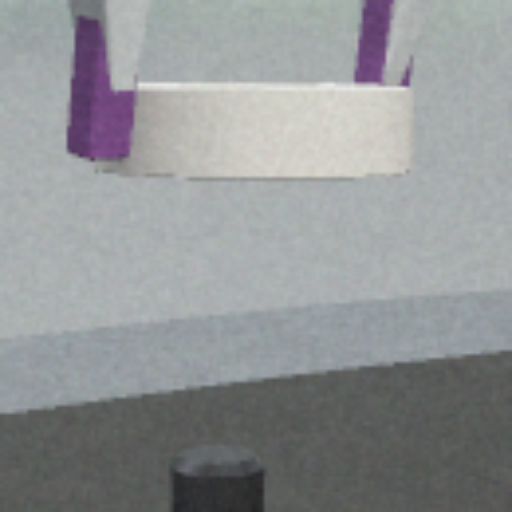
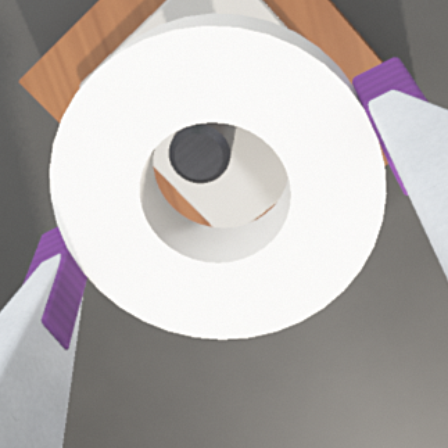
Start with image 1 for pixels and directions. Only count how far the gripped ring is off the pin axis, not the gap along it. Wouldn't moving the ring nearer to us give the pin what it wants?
Yes

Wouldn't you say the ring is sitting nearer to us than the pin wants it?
No

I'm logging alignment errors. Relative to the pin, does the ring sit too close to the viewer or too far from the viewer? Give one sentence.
It sits too far from the viewer.

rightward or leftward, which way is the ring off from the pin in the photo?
rightward

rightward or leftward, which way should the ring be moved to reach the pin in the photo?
leftward
